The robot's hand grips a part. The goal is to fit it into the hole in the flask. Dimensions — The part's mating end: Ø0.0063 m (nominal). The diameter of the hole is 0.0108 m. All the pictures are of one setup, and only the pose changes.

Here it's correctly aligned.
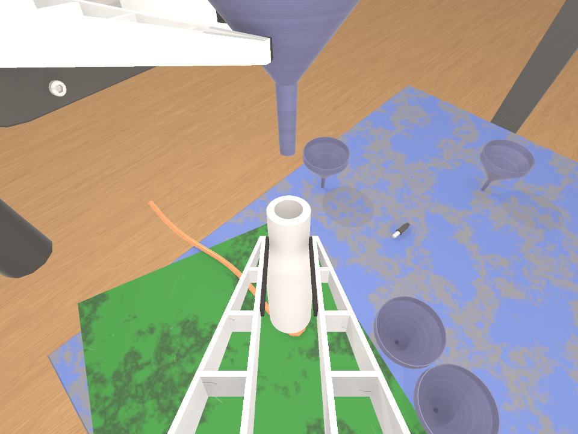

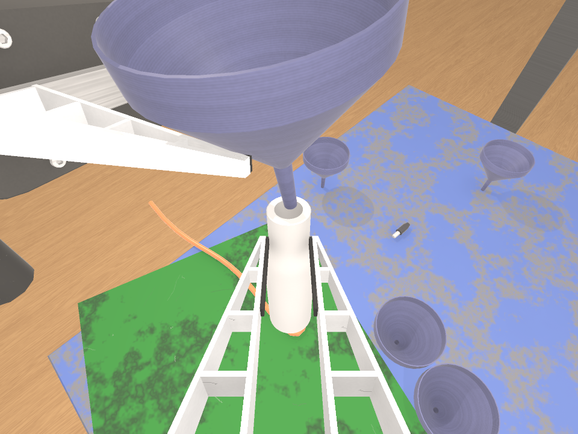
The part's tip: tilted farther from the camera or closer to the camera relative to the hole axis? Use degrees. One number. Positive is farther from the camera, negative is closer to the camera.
11
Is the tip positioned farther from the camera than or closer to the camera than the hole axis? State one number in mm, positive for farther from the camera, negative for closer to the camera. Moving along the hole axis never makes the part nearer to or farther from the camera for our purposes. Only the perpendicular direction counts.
2.0
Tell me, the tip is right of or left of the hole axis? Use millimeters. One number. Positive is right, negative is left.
0.8
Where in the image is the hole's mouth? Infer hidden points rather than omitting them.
x=288, y=209
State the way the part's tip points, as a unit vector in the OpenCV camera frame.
[0.13, 0.58, 0.80]
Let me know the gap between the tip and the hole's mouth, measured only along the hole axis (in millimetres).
0.7 mm

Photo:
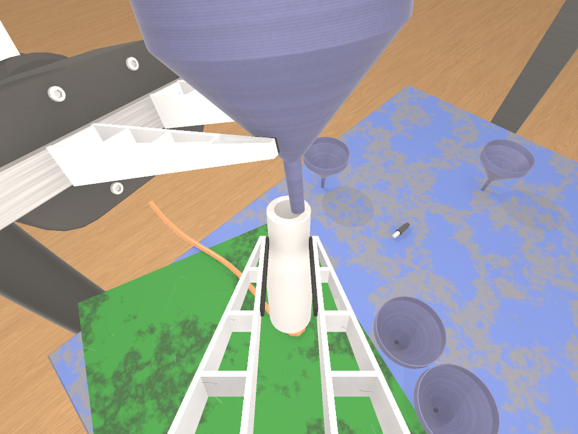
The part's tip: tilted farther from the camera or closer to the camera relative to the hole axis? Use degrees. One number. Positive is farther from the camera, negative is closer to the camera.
-2
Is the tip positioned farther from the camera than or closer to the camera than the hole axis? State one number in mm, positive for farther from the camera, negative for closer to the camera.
-1.6
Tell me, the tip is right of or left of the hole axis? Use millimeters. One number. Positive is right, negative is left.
3.5
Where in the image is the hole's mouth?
x=288, y=209
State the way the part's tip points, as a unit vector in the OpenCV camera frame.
[0.11, 0.75, 0.65]
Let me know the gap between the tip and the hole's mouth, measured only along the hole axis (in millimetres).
1.0 mm

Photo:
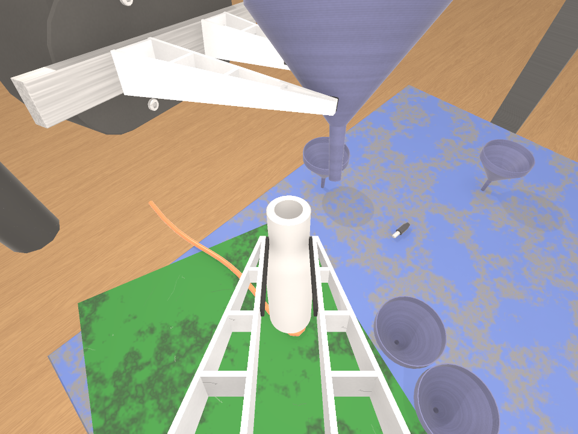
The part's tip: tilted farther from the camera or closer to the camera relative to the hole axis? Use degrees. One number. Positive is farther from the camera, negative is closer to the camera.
-12
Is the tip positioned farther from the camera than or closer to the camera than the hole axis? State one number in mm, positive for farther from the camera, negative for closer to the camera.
18.1
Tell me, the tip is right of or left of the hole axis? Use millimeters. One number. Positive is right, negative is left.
17.5
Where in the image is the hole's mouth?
x=288, y=209
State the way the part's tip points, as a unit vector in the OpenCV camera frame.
[0.02, 0.85, 0.52]
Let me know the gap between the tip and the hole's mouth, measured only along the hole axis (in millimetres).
1.6 mm

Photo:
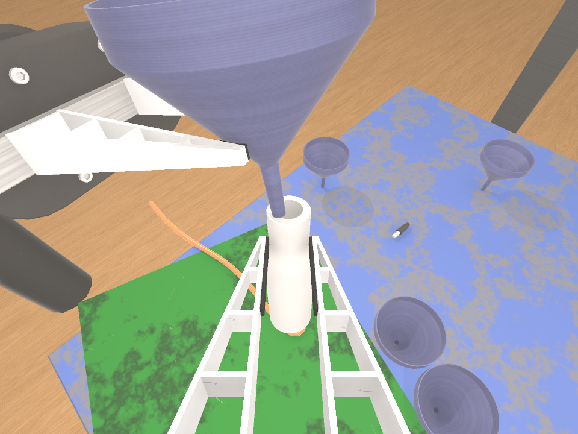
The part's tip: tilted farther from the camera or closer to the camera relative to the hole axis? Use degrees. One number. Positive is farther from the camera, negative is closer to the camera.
-2
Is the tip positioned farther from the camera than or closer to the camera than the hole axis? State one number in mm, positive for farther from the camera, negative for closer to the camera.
-2.8
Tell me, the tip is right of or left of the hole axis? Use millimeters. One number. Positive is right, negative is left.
-3.7
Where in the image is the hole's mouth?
x=288, y=209
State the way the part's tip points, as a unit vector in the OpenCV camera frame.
[0.13, 0.74, 0.66]
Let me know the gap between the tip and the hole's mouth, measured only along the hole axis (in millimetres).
0.5 mm

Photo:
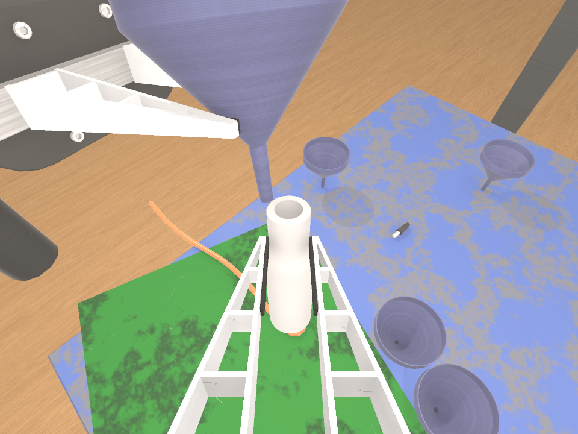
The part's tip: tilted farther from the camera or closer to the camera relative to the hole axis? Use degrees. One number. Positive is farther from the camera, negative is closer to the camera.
-11
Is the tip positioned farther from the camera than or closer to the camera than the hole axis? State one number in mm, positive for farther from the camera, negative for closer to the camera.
5.5
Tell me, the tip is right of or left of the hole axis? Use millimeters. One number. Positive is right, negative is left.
-8.1
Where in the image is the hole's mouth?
x=288, y=209
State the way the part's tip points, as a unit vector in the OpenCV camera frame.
[0.11, 0.84, 0.54]
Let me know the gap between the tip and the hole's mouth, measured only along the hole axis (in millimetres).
0.7 mm
